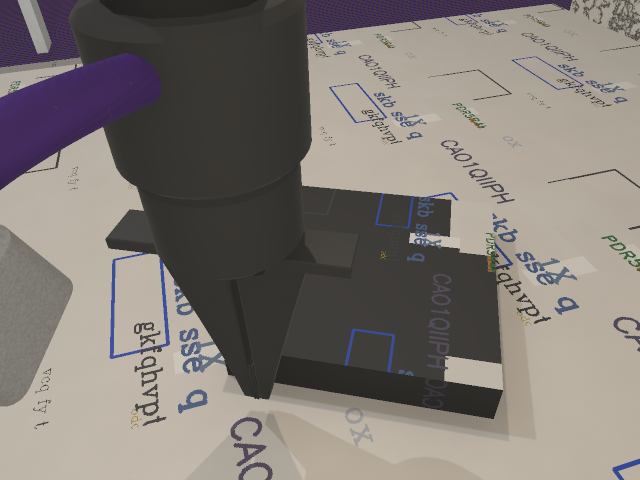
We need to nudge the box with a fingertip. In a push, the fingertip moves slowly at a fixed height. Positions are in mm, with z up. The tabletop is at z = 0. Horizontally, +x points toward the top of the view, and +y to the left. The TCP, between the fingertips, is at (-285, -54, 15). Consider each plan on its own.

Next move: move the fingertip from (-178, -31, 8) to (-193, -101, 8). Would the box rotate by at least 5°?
No

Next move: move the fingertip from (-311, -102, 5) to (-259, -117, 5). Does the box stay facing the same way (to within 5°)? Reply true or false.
true

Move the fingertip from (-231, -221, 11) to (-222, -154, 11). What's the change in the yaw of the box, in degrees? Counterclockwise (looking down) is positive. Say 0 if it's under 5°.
-7

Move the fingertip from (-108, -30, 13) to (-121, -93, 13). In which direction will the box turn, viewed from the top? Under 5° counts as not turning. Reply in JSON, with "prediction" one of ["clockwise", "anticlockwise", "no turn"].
{"prediction": "clockwise"}

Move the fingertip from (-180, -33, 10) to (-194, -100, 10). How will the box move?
It slides along with almost no turn.

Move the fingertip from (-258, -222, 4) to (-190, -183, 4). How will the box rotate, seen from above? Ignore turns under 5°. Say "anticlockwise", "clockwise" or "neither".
anticlockwise

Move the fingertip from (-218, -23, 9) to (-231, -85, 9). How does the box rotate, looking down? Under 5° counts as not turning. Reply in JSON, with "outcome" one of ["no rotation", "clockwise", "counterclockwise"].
{"outcome": "counterclockwise"}

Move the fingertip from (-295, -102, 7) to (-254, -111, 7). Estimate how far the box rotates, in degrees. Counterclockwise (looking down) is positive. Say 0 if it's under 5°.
0

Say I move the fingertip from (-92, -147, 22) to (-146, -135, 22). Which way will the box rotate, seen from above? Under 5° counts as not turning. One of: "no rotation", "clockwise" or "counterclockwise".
no rotation

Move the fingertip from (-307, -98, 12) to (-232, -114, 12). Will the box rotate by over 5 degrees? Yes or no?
No
